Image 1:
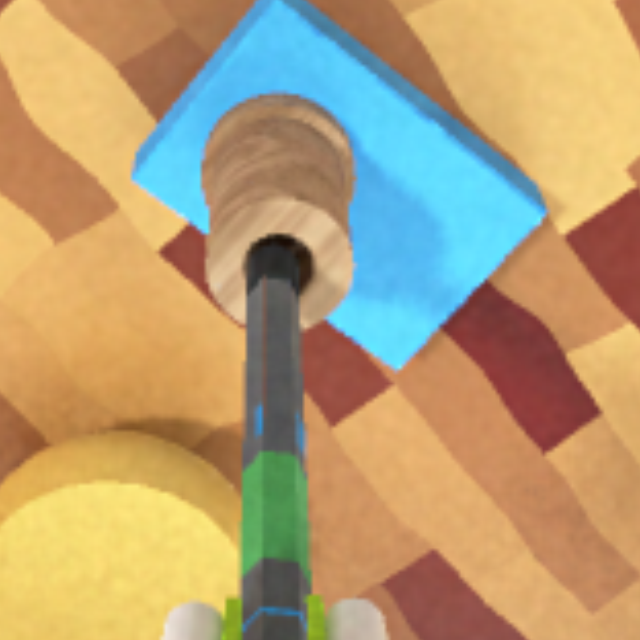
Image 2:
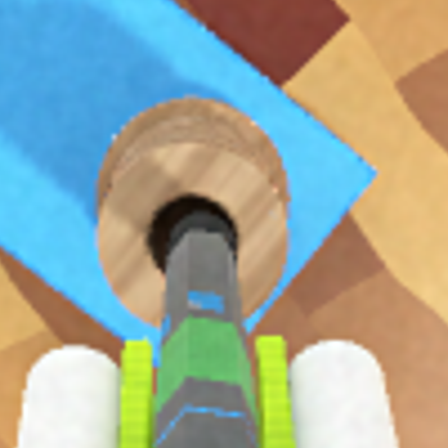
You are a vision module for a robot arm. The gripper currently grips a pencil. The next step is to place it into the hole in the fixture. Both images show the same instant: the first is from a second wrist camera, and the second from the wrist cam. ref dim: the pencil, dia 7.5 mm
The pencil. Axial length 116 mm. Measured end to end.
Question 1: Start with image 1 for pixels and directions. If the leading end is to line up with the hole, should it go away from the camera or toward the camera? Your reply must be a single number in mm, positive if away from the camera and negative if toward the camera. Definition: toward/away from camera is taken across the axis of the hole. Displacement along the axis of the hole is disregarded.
0.4
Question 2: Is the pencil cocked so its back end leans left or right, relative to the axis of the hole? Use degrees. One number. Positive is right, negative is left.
0
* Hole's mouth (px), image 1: (279, 267)
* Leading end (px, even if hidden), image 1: (272, 265)
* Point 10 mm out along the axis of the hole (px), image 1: (280, 297)
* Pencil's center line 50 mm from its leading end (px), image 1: (274, 441)
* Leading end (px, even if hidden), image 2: (201, 244)
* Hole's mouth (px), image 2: (192, 241)
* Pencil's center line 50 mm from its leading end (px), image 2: (204, 338)
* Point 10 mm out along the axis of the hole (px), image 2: (192, 255)
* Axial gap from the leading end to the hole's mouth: 0.2 mm
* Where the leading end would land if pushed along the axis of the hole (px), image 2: (201, 244)
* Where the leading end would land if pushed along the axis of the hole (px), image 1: (272, 265)
